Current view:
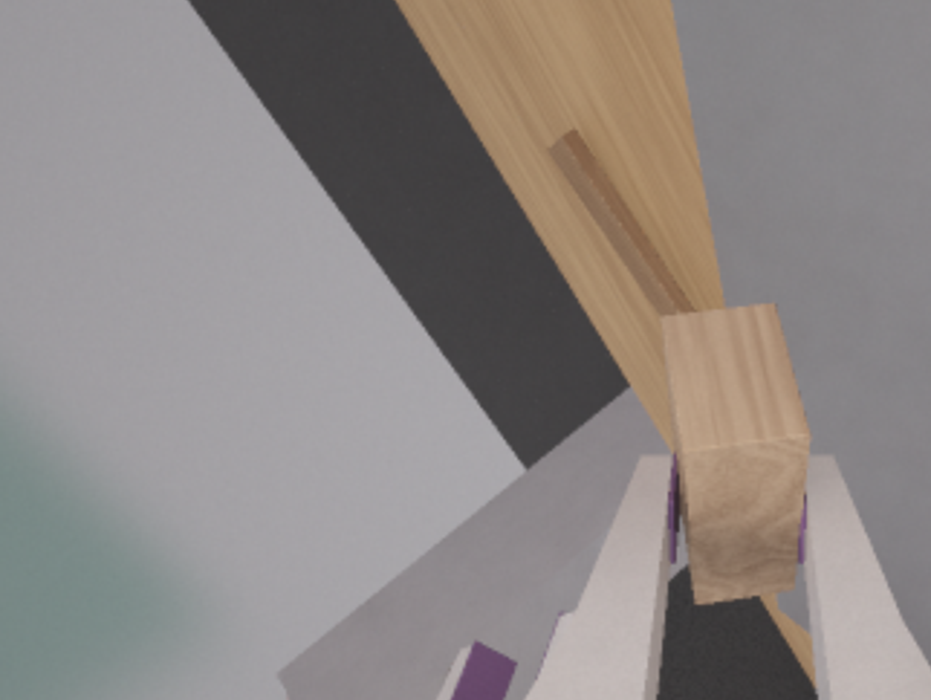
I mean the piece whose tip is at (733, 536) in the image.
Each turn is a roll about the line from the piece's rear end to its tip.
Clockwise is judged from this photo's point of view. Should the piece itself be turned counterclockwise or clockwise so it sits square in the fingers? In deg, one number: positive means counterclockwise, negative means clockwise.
-9.5

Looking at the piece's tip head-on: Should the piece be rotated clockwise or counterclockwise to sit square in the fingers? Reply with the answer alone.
Counterclockwise

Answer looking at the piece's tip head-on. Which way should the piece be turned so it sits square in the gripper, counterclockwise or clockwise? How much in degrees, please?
Counterclockwise, 9.5°
